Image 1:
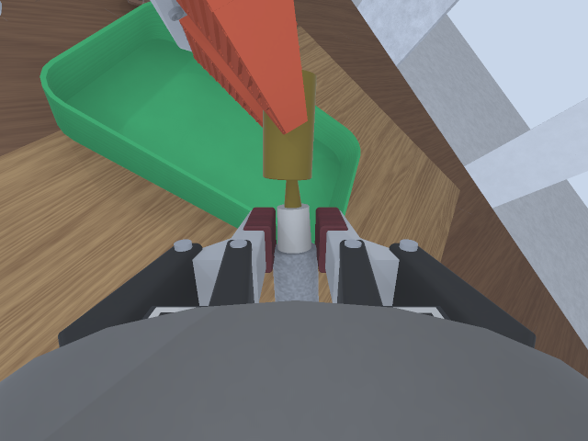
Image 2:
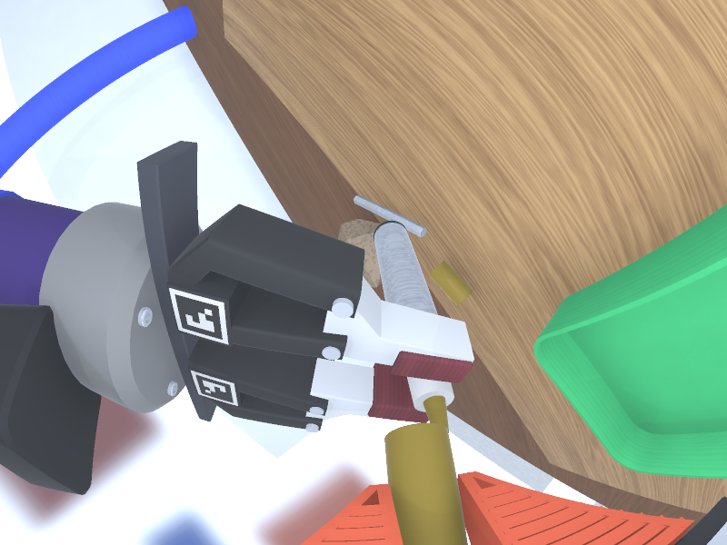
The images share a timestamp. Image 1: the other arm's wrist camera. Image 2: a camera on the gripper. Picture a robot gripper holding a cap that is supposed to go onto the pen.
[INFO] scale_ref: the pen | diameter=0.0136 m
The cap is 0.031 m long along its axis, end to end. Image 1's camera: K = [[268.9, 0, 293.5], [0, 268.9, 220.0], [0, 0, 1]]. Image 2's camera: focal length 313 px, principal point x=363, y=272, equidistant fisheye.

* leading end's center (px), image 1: x=287, y=177
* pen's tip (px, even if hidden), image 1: x=291, y=177
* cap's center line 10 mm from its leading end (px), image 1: x=288, y=147
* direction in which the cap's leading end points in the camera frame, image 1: [-0.03, 0.97, 0.26]
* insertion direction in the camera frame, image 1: [0.04, 0.97, 0.25]
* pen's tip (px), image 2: x=441, y=434
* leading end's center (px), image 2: x=416, y=434
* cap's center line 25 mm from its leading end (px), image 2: x=428, y=526
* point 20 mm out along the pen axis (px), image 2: x=456, y=501
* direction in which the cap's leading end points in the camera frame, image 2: [-0.04, -0.63, 0.78]
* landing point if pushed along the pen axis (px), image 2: x=415, y=432
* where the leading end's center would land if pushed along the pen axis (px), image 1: x=287, y=179
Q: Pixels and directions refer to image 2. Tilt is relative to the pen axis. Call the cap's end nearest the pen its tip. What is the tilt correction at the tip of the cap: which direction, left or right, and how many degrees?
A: Left, 2°
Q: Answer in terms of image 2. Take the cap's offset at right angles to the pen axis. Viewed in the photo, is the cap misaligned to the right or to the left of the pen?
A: Left
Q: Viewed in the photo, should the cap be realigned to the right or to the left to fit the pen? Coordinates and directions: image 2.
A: Right
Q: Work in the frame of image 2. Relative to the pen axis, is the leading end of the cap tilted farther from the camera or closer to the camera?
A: closer
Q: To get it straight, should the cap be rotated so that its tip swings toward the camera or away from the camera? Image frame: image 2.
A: Away from the camera
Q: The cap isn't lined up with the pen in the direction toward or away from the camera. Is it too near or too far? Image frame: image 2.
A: Too near
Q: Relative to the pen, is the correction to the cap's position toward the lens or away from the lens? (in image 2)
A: Away from the lens
